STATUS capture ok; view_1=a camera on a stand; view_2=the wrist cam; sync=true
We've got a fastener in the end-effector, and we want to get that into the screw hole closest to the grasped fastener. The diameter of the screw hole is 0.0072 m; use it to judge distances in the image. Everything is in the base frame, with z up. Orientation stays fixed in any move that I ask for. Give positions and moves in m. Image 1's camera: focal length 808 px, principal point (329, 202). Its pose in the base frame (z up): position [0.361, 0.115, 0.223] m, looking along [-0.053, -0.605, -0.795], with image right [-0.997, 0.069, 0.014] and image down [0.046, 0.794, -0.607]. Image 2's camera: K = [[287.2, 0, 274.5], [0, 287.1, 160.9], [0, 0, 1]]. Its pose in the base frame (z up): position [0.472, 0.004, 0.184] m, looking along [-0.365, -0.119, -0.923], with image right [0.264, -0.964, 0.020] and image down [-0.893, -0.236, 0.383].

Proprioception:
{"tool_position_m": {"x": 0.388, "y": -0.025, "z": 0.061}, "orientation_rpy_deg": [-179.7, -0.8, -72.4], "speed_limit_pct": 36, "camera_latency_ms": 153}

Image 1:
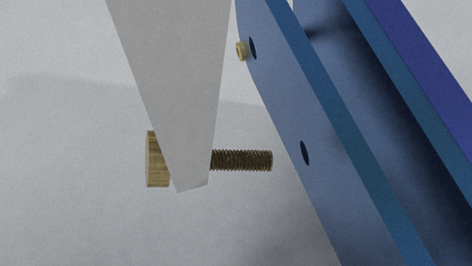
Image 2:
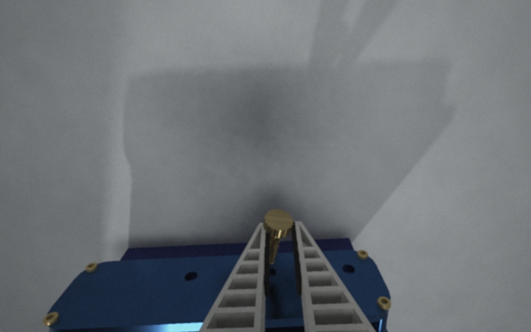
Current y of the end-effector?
-0.025 m

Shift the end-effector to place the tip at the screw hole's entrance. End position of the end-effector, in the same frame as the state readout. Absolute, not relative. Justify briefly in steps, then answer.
Now at {"x": 0.388, "y": -0.025, "z": 0.061}
Move by {"x": -0.009, "y": -0.003, "z": -0.001}
x: 0.388 - 0.009 = 0.379
y: -0.025 - 0.003 = -0.028
z: 0.061 - 0.001 = 0.060
=> {"x": 0.379, "y": -0.028, "z": 0.060}

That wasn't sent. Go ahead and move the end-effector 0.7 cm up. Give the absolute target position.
{"x": 0.388, "y": -0.025, "z": 0.068}
